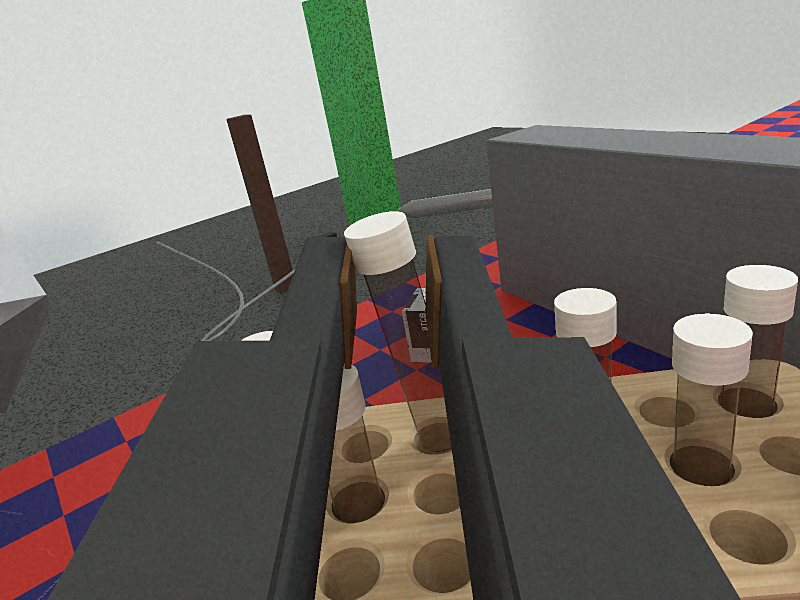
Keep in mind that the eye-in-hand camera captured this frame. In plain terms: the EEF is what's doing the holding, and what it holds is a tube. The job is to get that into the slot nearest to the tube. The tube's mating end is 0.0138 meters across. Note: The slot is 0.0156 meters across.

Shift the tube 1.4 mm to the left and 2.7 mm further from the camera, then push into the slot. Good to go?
Not yet. Swing the tube's top 6° to the right, pivoting on its tip. Then make that move, and push it straight in.
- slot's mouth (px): [437, 434]
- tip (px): [442, 437]
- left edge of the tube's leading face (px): [422, 442]

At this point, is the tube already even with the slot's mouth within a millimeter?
yes
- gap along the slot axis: 0.8 mm
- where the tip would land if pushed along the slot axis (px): [442, 439]
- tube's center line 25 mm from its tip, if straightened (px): [430, 370]
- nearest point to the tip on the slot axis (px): [436, 432]
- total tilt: 6°
